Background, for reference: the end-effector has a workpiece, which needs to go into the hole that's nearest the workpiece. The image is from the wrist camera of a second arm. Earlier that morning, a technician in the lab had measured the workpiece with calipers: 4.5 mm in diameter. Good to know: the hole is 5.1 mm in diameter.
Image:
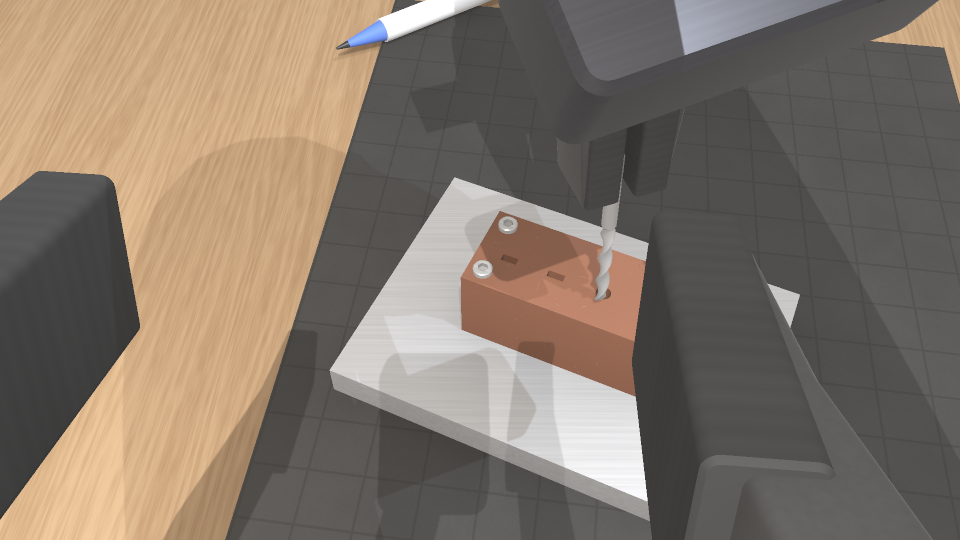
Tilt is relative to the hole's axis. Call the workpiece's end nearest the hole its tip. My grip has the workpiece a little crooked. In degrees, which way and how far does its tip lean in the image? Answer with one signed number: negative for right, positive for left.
-3°
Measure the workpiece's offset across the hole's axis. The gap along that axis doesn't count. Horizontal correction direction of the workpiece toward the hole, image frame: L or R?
R
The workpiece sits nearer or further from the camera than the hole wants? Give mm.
Nearer, 3.3 mm.
